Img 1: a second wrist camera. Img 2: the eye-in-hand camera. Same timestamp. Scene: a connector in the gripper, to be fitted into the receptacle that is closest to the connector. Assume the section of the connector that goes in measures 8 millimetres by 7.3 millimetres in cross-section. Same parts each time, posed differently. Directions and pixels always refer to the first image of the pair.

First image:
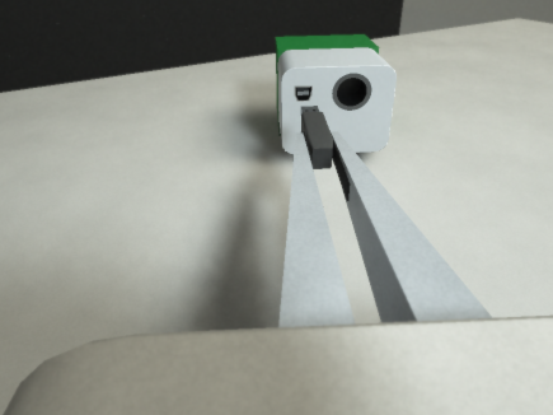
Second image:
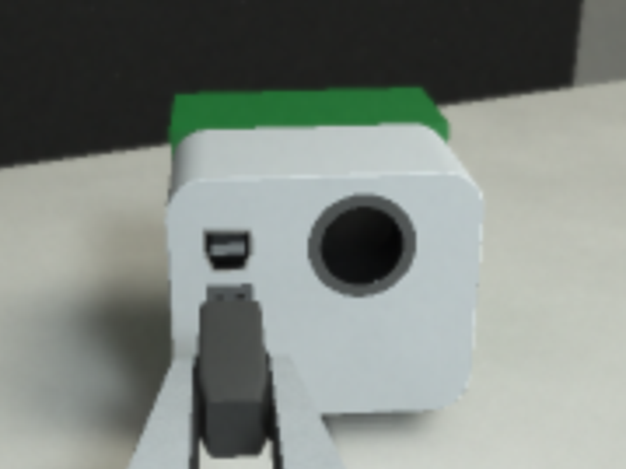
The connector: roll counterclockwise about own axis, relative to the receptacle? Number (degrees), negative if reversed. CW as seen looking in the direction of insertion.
0
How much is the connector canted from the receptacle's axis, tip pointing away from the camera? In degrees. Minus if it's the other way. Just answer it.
0
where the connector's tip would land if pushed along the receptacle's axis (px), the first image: (303, 93)

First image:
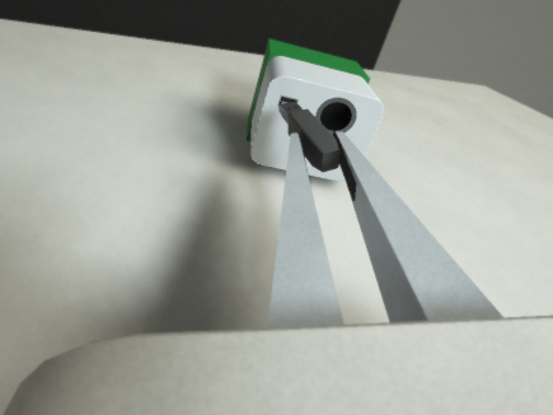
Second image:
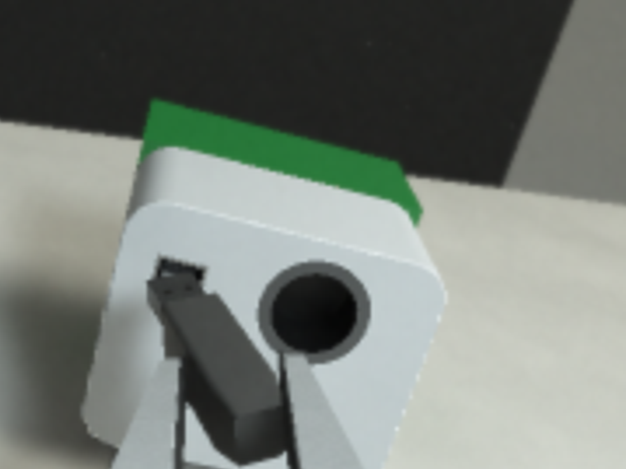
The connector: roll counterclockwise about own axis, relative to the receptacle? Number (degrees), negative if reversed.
+17
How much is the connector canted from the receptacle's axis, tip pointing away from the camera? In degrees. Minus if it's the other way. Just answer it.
-10
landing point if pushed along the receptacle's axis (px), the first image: (285, 98)
